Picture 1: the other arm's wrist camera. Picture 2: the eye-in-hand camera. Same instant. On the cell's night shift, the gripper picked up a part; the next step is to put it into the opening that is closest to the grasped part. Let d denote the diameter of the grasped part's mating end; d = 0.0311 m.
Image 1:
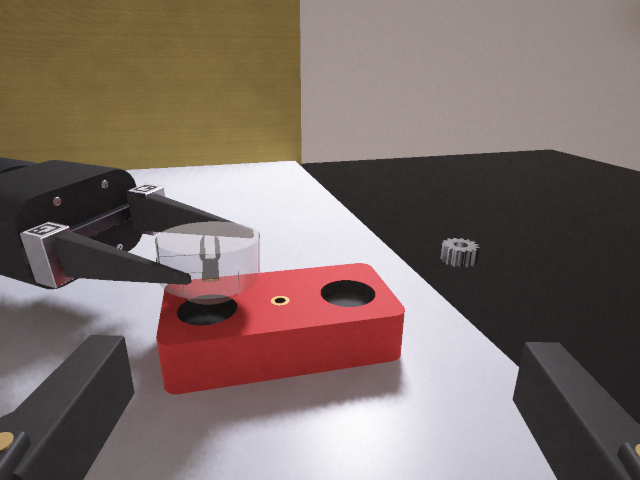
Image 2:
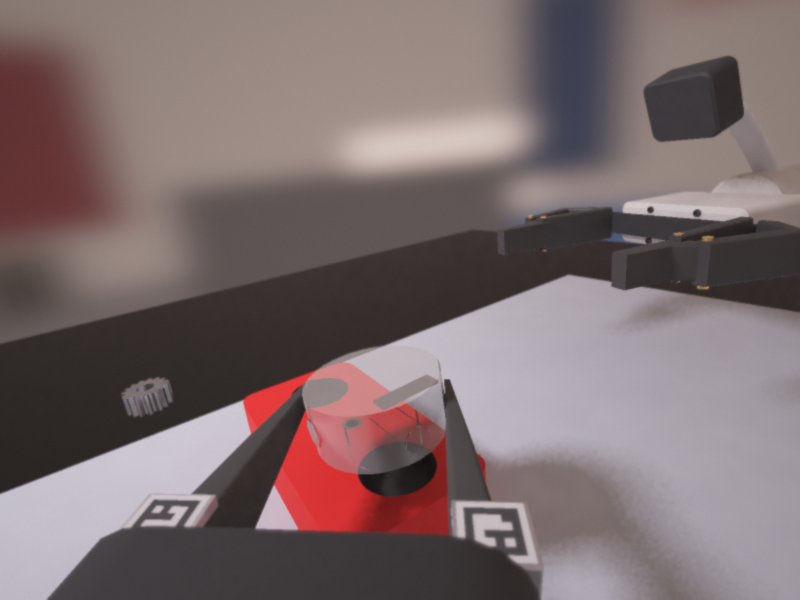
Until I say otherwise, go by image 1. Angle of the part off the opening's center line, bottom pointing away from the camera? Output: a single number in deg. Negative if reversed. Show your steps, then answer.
Bottom at (212, 292)
30 mm back along its center line: (209, 243)
If it were straight, that would be at (207, 244)
The difference has a component of 1.0 px away from the camera
At about 0.69 px/mm, that's 1.0 / 0.69 = 1.4 mm
Its upper end leans asin(1.4 / 30) = 3° that way, so its bottom points toward the camera
Final answer: -3
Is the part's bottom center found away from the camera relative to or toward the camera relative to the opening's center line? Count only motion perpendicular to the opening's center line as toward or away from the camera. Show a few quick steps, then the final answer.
Image 1: bottom at (212, 292), opening at (207, 308)
Image 2: bottom at (386, 446), opening at (397, 466)
Let g be the gap along the axis, d the offset away from image 1's camera, and s the offset to the right in image 1
s ≈ 3.5 mm
In image 1 it looks 8.9 mm out along the axis: 0.86 g + 0.5 d = 8.9
In image 2 it looks -3.5 mm across the axis (right is positive): -0.86 d - 0.5 s = -3.5
Solving: g = 9.2 mm, d = 2.0 mm
Final answer: Away
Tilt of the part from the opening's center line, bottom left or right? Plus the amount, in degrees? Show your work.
Bottom at (212, 292)
30 mm back along its center line: (209, 243)
If it were straight, that would be at (207, 244)
The difference has a component of 2.2 px right
At about 1.88 px/mm, that's 2.2 / 1.88 = 1.2 mm
Its upper end leans asin(1.2 / 30) = 2° that way, so its bottom points left
Final answer: 2° left
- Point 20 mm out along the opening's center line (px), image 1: (204, 277)
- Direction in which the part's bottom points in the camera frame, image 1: [-0.03, 0.94, 0.33]
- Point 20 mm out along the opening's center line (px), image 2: (392, 426)
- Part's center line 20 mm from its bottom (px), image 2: (377, 406)
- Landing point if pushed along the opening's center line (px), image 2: (388, 464)
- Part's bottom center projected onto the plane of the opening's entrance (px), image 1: (213, 306)
